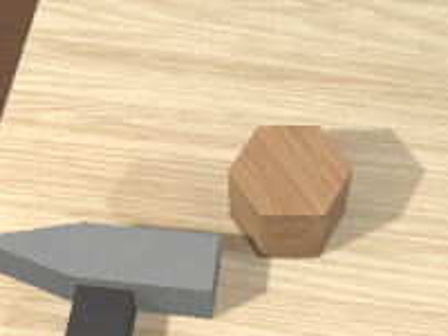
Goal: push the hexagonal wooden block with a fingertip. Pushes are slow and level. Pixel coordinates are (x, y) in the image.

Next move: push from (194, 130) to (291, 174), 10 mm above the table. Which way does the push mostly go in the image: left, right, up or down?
right

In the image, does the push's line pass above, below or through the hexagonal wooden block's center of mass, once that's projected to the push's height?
Above it

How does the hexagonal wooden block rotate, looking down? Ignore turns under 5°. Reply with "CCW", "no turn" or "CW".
CW
